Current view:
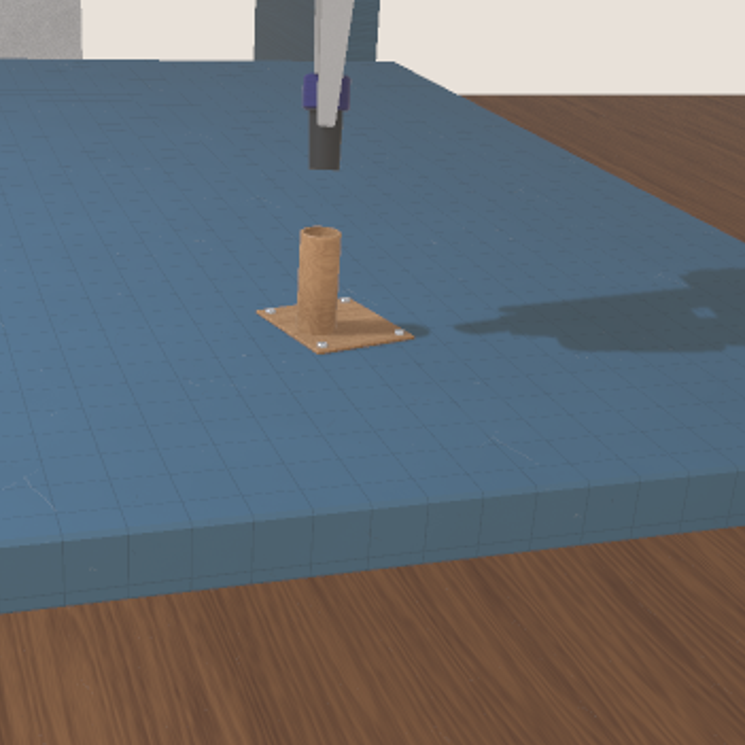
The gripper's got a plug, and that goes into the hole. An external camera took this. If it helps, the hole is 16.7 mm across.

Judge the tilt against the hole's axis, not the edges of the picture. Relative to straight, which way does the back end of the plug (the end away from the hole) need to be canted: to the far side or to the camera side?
Camera side

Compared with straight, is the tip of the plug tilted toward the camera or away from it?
The tip is tilted 14° toward the camera.
